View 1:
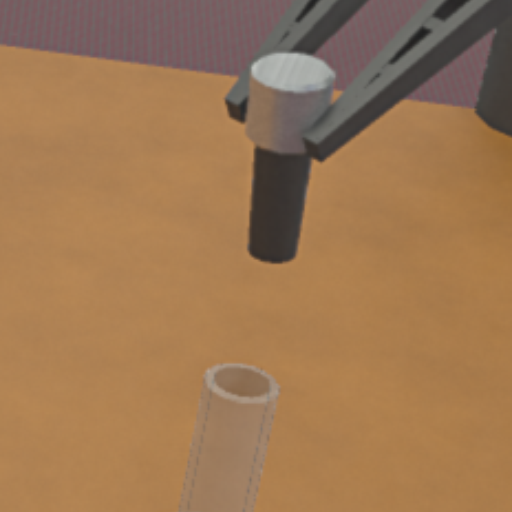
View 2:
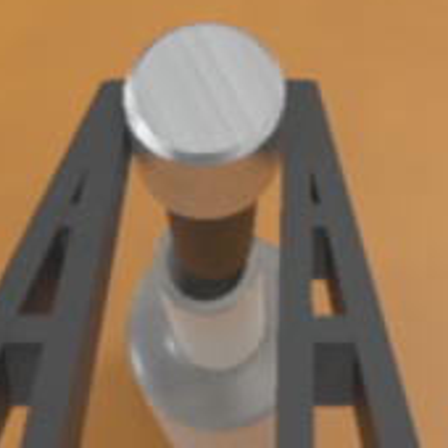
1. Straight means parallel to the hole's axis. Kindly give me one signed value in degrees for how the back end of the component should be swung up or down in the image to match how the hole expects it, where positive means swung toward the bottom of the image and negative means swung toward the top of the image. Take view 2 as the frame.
+6°
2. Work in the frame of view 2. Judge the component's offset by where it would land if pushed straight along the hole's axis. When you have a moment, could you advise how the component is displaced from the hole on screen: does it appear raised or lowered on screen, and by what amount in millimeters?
Lowered, 5 mm
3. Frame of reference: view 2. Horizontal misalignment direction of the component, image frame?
right
